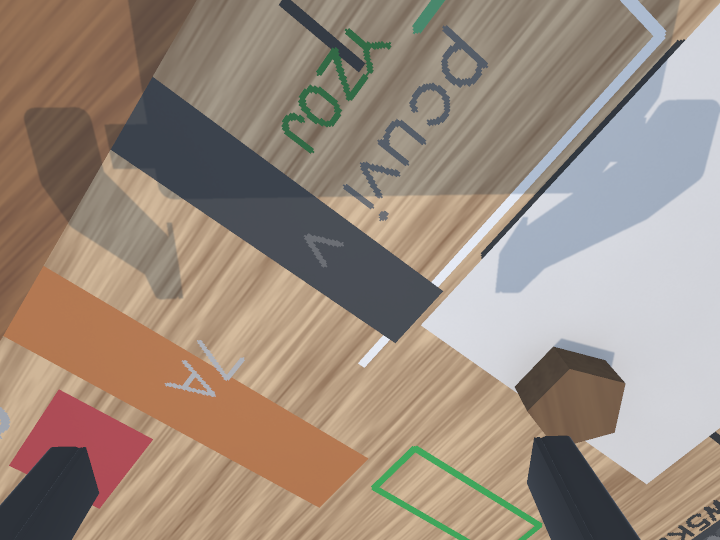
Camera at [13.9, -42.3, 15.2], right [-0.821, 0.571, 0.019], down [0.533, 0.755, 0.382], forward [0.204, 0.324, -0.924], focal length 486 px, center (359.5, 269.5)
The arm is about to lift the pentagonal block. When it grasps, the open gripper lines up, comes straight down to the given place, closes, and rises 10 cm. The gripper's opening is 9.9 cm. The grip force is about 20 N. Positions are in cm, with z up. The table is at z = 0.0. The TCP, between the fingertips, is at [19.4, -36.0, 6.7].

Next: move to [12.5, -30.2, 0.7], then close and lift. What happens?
A finger catches its edge, and pushes it aside.

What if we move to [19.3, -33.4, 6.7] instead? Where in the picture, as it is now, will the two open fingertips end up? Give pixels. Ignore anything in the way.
[175, 533] and [581, 523]

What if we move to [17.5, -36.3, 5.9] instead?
[157, 396] and [581, 387]
